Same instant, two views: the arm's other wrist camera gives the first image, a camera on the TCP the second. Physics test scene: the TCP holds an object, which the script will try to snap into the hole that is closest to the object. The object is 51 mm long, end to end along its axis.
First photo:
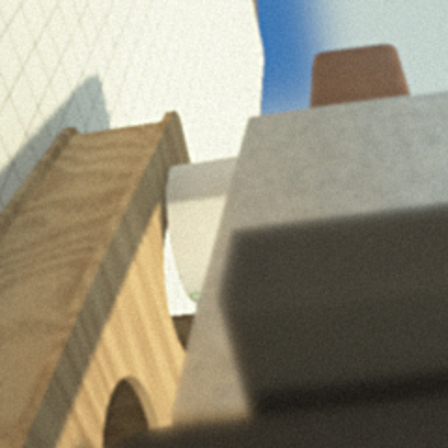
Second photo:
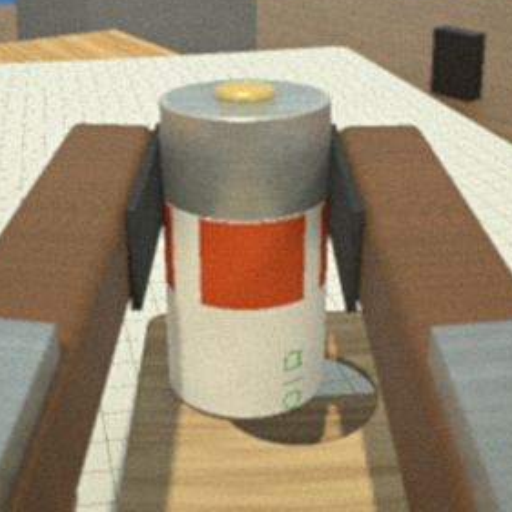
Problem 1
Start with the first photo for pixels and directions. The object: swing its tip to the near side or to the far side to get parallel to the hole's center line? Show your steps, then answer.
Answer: If it were straight, the object would be seen about 75° from end-on
It's seen about 78° from end-on
Its rear end leans 78 - 75 = 3° to the far side, so its tip points to the near side
So: far side
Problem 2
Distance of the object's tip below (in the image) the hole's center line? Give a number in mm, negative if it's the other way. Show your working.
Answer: Tip at (183, 235), hole at (185, 286)
Gap along the axis ≈ 0.9 mm
Pushed straight in, it lands at (179, 235)
Its miss has a component of 51.0 px toward the top of the picture
Scale that way ≈ 5.35 px/mm
Offset = 51.0 / 5.35 = 9.5 mm
So: -9.5
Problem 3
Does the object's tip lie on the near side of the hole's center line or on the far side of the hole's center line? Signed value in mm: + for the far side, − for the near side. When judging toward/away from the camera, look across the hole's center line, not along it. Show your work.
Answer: The first photo: tip at (183, 235), hole at (185, 286)
The second photo: tip at (246, 374), hole at (297, 393)
Let g be the gap along the axis, d the offset away from the first photo's camera, and s the offset downward in the first photo
s ≈ -9.5 mm
In the first photo it looks 0.7 mm out along the axis: 0.97 g + 0.26 d + 0.01 s = 0.7
In the second photo it looks -8.9 mm across the axis (right is positive): 0.4 d + 0.92 s = -8.9
Solving: g = 0.9 mm, d = -0.4 mm
So: -0.4
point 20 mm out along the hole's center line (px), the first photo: (290, 274)
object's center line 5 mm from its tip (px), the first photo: (209, 231)
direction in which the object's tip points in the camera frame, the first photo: [-0.99, 0.16, 0.00]
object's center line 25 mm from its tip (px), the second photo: (245, 246)
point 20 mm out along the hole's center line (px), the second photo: (303, 295)
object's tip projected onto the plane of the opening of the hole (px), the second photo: (246, 378)
